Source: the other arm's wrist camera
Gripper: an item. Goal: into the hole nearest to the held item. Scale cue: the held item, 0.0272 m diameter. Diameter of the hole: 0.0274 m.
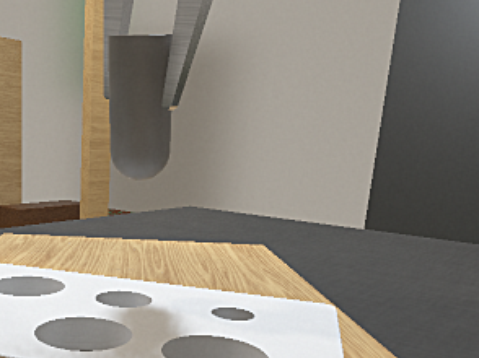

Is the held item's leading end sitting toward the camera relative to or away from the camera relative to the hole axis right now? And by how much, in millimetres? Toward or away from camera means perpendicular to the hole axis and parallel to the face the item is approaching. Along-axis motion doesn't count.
Unclear from this view: somewhere between 2 mm away and 14 mm away. A closer look or another angle would help.
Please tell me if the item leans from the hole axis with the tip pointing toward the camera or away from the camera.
away
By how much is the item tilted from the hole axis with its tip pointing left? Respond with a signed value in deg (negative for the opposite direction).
-3
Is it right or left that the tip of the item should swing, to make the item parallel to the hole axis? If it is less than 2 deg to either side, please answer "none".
left
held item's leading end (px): (139, 179)
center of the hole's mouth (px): (123, 298)
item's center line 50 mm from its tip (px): (140, 63)
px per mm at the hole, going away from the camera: 0.6
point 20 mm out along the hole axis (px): (125, 257)
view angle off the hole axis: 73 deg
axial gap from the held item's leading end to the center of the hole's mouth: 56 mm
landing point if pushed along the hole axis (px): (133, 295)
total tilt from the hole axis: 10 deg
